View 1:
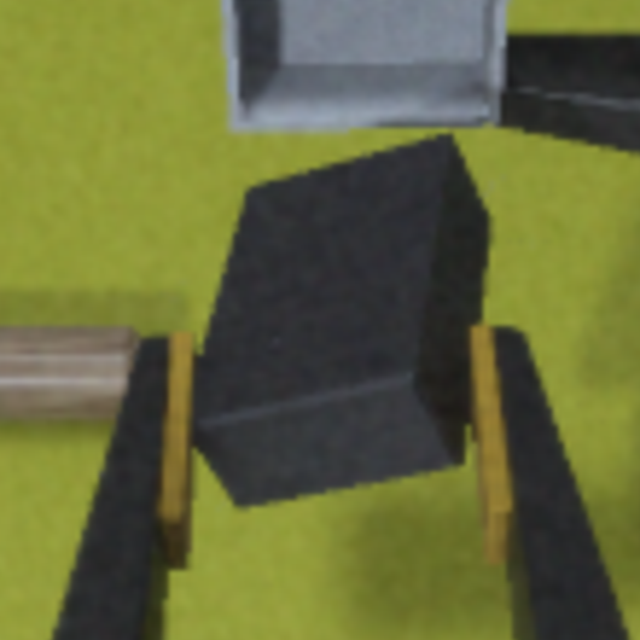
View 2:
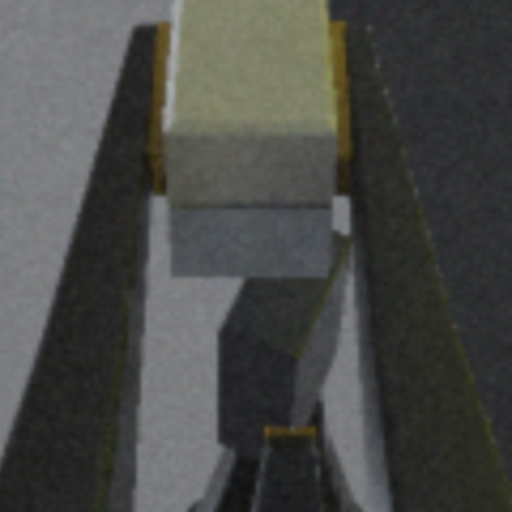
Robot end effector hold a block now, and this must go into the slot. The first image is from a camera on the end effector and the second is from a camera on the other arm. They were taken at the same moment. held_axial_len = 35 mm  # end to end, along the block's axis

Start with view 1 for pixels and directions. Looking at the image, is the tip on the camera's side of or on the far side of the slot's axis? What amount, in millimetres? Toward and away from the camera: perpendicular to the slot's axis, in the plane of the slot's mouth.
5.2 mm to the far side

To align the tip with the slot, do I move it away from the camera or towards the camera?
towards

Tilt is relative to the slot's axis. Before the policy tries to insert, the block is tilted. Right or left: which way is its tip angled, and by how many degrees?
Right, 9 degrees

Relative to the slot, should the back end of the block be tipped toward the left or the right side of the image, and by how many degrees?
Toward the right side, 9 degrees

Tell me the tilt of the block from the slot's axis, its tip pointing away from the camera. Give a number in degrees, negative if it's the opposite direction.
1

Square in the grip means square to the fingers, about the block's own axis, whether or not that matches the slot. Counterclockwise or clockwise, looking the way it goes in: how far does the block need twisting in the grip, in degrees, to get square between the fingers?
clockwise, 23 degrees

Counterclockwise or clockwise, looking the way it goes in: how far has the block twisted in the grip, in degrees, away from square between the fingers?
counterclockwise, 23 degrees

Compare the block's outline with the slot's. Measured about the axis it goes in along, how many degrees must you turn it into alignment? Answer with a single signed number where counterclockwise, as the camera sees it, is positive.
-23 degrees

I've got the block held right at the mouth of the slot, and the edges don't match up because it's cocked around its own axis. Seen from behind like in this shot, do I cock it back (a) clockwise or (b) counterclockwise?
a
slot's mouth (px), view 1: (365, 56)
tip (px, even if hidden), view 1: (370, 200)
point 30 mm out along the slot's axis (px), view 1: (374, 242)
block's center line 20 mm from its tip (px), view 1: (343, 334)
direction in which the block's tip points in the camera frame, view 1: [0.14, -0.69, 0.71]
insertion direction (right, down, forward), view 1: [-0.02, -0.71, 0.70]
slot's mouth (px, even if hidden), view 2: (250, 190)
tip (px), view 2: (287, 281)
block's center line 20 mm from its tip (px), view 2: (282, 353)
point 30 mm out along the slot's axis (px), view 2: (250, 338)
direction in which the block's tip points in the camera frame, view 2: [0.02, -0.67, -0.74]
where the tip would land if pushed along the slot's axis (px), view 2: (290, 190)
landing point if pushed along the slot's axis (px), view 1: (365, 97)

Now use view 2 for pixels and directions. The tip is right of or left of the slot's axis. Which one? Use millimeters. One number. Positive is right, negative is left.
5.2

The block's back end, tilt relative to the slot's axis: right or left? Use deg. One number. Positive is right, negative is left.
-1
